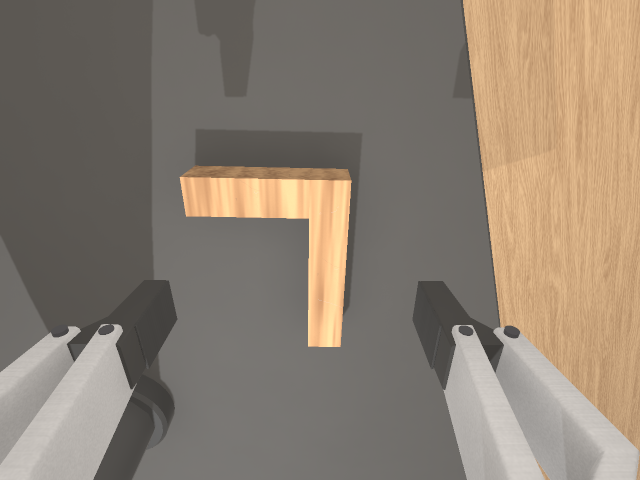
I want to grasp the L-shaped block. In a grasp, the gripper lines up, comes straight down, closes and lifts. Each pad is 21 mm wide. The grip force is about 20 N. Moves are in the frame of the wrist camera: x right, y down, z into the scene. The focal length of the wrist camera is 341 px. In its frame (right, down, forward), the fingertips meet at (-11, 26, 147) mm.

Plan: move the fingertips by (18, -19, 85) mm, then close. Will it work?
Yes.

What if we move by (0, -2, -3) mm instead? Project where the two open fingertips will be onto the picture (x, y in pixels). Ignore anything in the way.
(170, 295) and (417, 296)

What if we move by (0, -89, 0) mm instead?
(173, 92) and (415, 93)

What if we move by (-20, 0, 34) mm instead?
(164, 288) and (360, 289)

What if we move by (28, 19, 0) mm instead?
(237, 345) and (478, 345)

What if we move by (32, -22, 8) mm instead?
(251, 247) and (480, 248)

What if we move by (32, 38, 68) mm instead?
(270, 341) and (435, 341)

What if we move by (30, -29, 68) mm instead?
(267, 234) and (432, 235)
